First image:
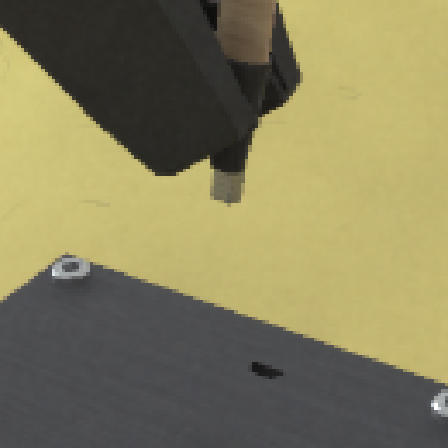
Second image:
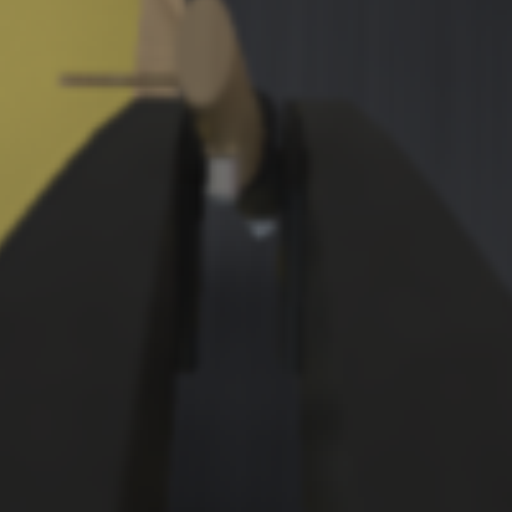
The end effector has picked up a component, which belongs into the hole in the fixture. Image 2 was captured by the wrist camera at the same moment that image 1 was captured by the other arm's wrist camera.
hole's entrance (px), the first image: (264, 370)
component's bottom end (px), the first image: (223, 199)
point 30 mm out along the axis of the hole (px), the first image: (262, 199)
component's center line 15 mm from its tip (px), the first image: (234, 103)
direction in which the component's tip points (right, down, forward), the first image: [-0.06, 0.88, 0.47]
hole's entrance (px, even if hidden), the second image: (265, 194)
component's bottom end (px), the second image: (265, 211)
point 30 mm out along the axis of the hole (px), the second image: (272, 134)
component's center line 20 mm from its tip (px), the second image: (240, 146)
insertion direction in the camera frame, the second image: [0.01, 0.39, 0.92]
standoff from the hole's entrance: 28.0 mm
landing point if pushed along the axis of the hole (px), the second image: (259, 255)
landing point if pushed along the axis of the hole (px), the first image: (227, 356)
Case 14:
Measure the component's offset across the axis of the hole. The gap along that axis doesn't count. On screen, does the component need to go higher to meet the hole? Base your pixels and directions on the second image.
Yes
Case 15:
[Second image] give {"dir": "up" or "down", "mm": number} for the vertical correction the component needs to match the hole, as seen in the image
{"dir": "up", "mm": 6.8}
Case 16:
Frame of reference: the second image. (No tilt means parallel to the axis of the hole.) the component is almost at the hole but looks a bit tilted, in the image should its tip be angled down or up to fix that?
its tip should be angled up.
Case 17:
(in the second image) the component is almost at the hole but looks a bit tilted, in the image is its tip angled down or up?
its tip is angled down.
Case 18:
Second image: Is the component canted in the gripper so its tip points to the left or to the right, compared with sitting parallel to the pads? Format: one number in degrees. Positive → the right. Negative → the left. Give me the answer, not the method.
7
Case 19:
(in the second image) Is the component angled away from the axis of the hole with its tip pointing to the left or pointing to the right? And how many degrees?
7° right
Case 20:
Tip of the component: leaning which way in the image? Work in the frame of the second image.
Right
